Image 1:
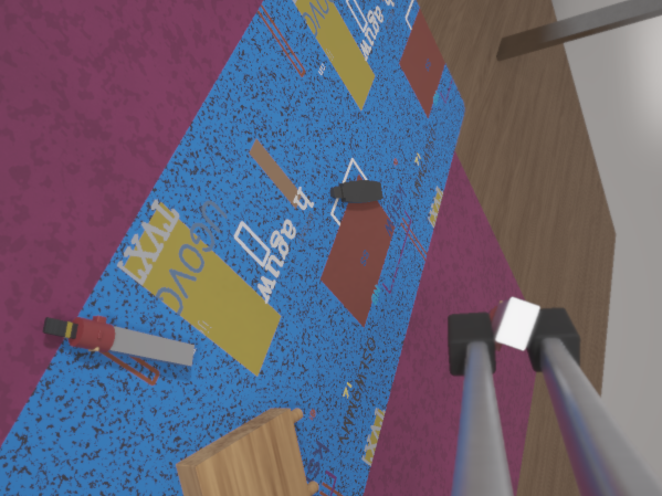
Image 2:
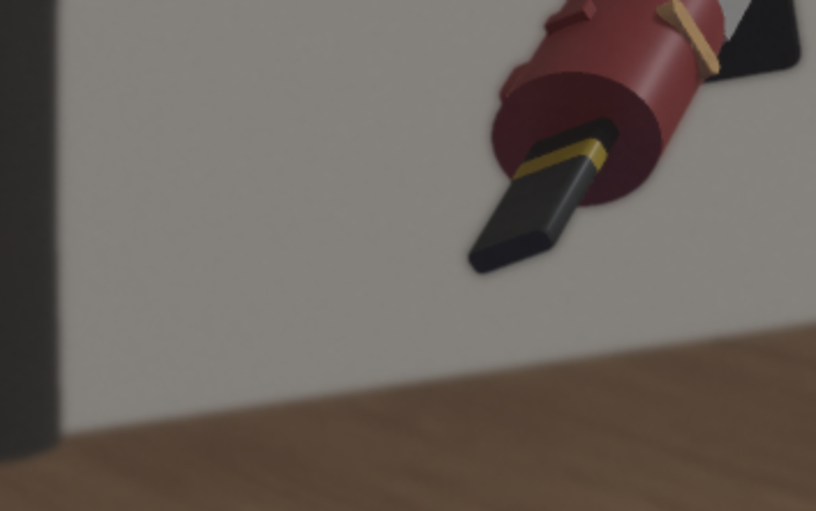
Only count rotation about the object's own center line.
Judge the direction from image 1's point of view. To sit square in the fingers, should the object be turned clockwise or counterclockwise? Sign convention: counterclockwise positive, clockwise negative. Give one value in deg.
23

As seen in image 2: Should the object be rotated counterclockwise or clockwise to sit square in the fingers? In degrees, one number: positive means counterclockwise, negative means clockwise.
-23

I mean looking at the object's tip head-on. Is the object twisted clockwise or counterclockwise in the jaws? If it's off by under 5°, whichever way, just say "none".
Counterclockwise
